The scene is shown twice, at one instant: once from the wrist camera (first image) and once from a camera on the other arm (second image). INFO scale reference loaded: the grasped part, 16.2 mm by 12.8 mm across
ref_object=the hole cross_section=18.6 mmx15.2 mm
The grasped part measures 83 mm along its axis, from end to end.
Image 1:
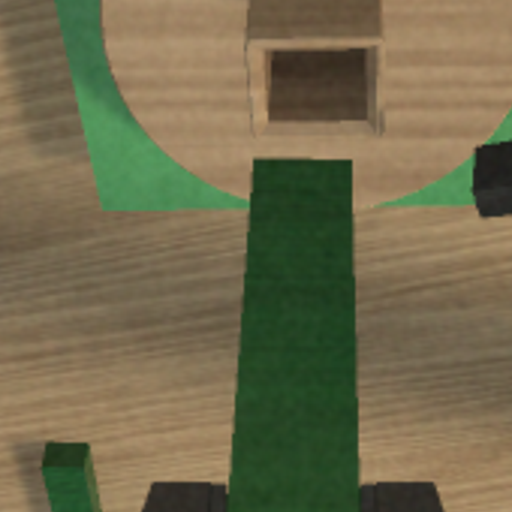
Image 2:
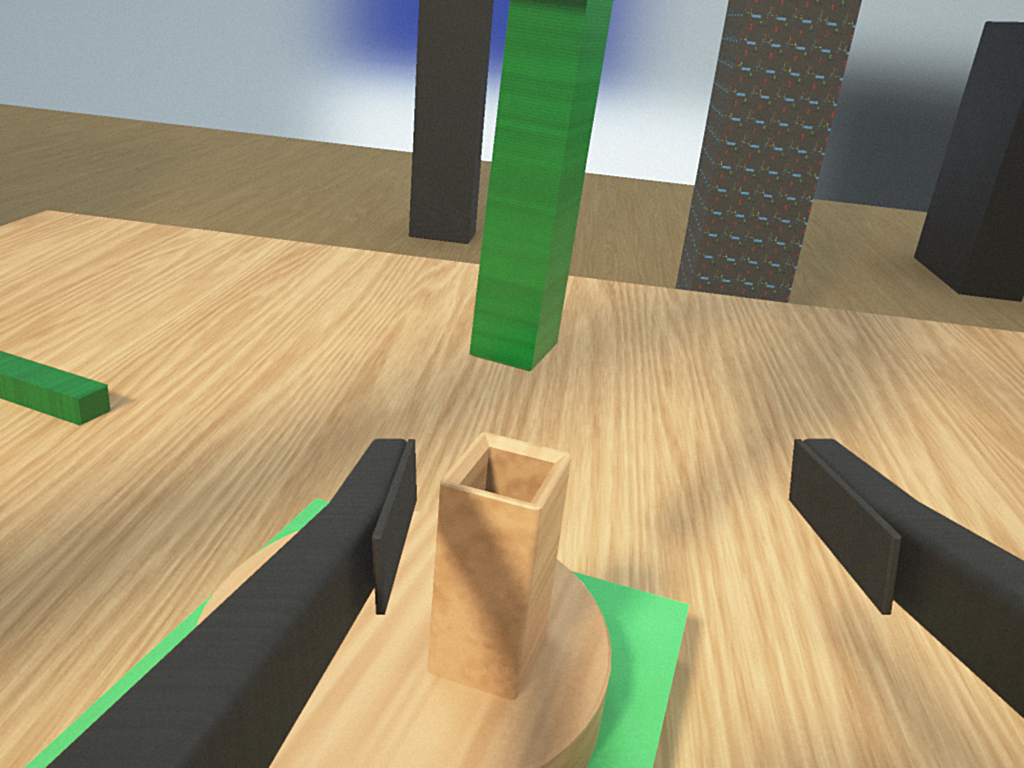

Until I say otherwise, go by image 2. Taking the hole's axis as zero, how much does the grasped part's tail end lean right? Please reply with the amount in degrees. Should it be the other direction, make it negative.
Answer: 2
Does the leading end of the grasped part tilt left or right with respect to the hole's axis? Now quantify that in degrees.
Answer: Left, 2°
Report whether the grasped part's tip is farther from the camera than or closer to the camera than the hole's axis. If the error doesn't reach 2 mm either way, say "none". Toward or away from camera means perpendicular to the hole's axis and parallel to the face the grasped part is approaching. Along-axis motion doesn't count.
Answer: Farther
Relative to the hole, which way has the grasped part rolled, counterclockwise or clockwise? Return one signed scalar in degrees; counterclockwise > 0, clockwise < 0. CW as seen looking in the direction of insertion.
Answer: -2
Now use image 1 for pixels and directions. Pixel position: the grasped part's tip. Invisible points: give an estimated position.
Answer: (302, 188)
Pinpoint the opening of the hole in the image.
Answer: (316, 92)
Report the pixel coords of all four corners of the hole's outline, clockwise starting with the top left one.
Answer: (262, 56), (367, 54), (367, 126), (267, 128)
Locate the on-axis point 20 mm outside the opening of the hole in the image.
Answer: (315, 160)
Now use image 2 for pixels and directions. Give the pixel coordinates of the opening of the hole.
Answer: (508, 466)
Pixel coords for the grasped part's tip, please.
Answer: (514, 350)
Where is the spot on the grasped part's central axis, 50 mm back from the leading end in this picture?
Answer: (551, 86)
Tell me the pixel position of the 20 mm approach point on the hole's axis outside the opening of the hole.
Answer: (518, 379)
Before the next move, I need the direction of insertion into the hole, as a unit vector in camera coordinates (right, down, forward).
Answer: [-0.09, 0.91, 0.41]
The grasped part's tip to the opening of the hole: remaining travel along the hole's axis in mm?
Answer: 25 mm
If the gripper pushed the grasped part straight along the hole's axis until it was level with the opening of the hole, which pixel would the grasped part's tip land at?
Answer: (502, 460)
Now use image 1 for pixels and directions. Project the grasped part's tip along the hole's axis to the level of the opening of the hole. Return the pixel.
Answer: (305, 101)
